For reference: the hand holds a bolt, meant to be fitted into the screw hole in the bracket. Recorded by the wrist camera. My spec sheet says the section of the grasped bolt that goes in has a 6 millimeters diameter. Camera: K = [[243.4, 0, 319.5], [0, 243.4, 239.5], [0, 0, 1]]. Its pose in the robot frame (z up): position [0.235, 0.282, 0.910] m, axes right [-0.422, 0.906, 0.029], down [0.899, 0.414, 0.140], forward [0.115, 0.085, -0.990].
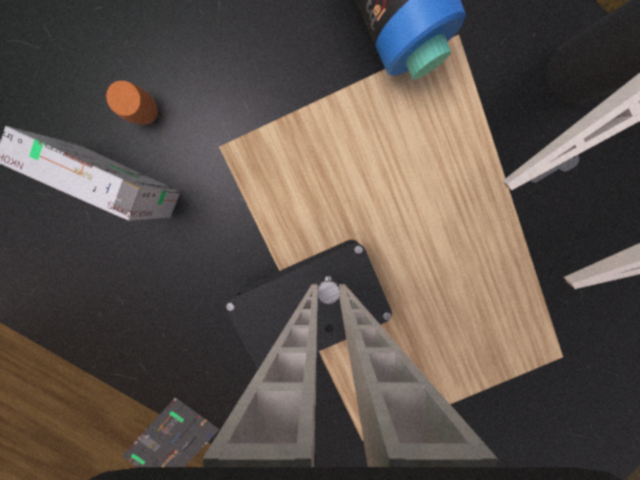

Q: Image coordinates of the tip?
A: (328, 279)
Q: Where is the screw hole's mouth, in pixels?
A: (328, 328)
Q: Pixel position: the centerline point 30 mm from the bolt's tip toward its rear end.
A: (328, 289)
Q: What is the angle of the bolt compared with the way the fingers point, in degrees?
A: 7 degrees
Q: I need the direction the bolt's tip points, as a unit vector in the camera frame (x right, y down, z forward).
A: [0.04, -0.05, 1.00]
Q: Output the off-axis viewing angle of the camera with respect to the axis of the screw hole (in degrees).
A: 28 degrees
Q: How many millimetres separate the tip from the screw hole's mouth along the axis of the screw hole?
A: 3.7 mm
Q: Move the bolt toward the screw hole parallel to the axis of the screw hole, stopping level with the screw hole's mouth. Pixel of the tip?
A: (328, 278)
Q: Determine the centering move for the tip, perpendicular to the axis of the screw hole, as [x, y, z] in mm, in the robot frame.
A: [38.9, 18.9, 0.0]
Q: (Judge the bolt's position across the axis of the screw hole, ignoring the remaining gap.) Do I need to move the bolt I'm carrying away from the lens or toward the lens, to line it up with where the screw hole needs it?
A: I need to move it away from the lens.
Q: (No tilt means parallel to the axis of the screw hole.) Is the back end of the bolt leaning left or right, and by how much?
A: Left, 3°
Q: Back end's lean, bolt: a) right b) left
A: b
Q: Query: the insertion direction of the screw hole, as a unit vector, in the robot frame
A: [0.00, 0.00, -1.00]
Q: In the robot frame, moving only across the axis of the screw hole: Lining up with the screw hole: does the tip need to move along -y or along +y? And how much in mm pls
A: +y, 18.9 mm
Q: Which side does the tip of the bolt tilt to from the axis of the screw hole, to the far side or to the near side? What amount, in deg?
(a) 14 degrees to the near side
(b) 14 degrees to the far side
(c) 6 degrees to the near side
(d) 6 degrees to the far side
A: d
